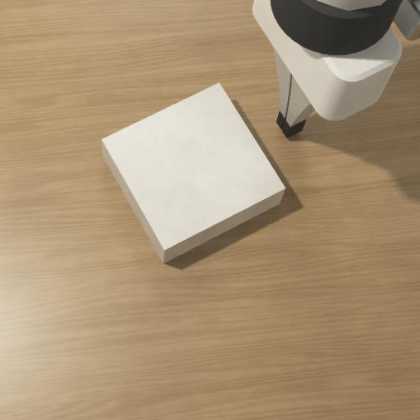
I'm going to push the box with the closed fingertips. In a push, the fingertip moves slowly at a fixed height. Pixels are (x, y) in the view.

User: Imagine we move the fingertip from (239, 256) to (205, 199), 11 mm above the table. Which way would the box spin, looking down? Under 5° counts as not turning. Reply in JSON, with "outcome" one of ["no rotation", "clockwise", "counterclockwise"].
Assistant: {"outcome": "no rotation"}
